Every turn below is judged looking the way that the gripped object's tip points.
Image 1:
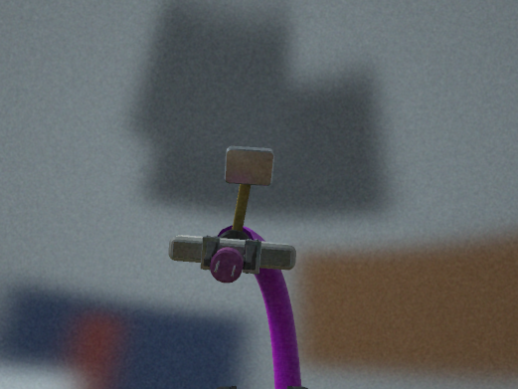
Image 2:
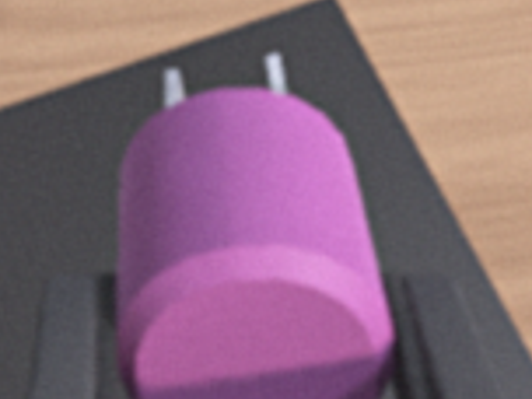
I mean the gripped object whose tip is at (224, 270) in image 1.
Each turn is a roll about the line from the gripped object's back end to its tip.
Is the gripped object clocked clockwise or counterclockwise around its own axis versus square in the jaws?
Counterclockwise
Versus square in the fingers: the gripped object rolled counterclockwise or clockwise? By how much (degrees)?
Counterclockwise, 10.4 degrees
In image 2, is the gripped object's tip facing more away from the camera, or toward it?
Away
